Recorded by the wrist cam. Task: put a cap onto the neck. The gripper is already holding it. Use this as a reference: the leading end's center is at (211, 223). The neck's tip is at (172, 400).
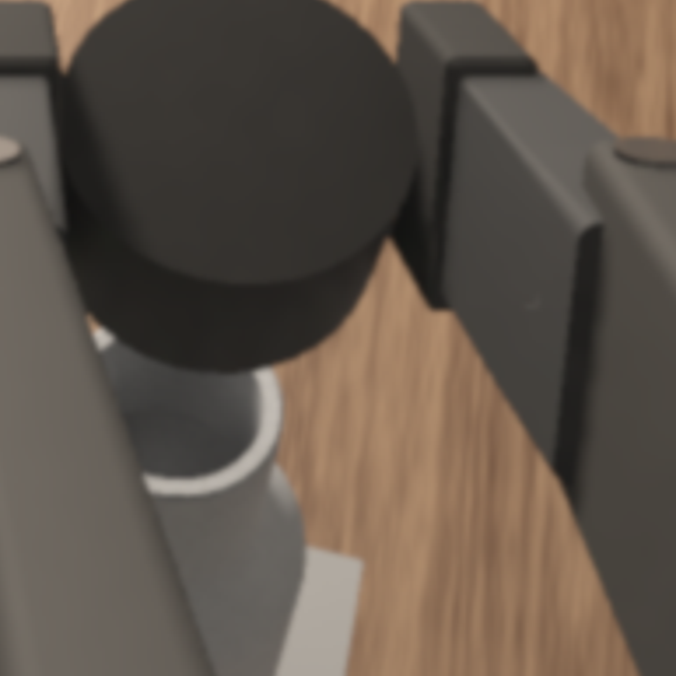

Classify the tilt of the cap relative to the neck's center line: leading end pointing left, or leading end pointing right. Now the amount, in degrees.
2° left
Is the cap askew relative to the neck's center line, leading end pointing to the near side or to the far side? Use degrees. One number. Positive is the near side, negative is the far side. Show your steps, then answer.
Leading end at (211, 223)
10 mm back along its center line: (225, 166)
If it were straight, that would be at (224, 147)
The difference has a component of 16.6 px to the near side
At about 9.42 px/mm, that's 16.6 / 9.42 = 1.8 mm
Its top leans asin(1.8 / 10) = 10° that way, so its leading end points to the far side
Answer: -10
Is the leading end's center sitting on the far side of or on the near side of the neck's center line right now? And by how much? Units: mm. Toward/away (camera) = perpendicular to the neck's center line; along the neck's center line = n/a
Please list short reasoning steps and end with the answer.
Leading end at (211, 223), neck at (172, 400)
Gap along the axis ≈ 32.9 mm
Pushed straight on, it lands at (178, 429)
Its miss has a component of 27.9 px to the near side
Scale that way ≈ 8.61 px/mm
Offset = 27.9 / 8.61 = 3.2 mm
Answer: 3.2 mm to the near side
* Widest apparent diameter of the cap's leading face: 330 px
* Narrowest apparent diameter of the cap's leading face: 287 px
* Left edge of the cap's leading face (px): (51, 194)
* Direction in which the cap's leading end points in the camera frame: [0.00, 0.51, 0.86]
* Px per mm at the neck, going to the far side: 8.5
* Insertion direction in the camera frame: [0.00, 0.66, 0.75]
